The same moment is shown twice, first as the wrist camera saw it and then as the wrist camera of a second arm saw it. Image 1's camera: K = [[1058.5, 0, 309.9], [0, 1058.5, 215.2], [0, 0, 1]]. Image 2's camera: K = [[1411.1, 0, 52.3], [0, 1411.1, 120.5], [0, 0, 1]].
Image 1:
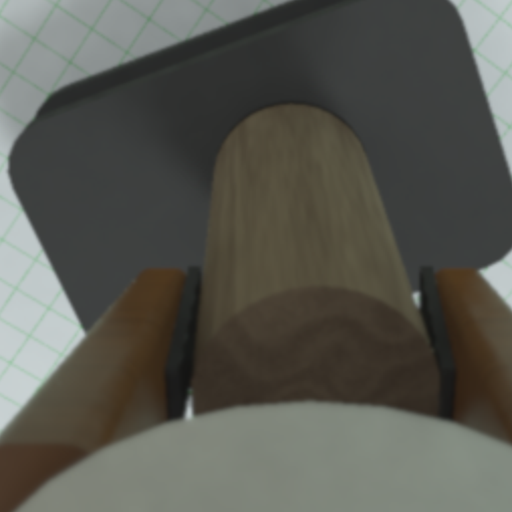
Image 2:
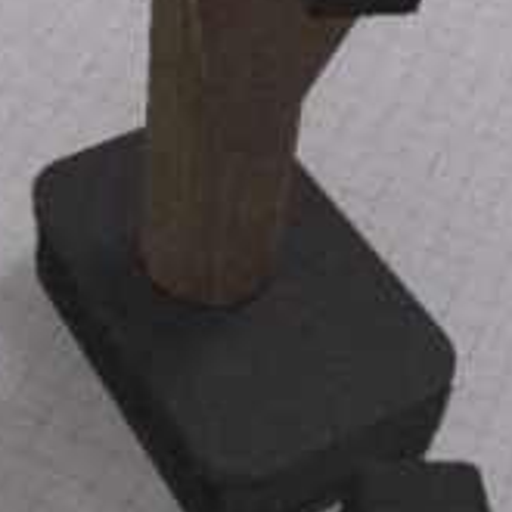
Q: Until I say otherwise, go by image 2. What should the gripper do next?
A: It's lined up and straight, so slide it straight in.

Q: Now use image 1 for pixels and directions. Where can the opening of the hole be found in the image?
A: (291, 176)

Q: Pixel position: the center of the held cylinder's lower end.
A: (291, 179)

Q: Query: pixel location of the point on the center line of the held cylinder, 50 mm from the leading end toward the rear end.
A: (303, 284)

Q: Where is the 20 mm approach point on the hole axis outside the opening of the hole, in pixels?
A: (295, 211)

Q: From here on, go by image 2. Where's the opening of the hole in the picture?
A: (209, 254)

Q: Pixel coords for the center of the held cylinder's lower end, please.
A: (210, 249)

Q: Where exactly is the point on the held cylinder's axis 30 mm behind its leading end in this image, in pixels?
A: (218, 157)

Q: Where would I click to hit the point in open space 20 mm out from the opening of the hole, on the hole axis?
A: (215, 195)

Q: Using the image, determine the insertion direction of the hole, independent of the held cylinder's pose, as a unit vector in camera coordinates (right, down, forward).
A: [0.02, 0.69, 0.72]

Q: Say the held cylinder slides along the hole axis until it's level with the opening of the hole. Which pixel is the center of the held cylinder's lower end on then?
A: (209, 254)

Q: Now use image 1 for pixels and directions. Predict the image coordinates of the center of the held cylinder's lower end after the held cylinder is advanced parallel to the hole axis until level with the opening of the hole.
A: (291, 176)
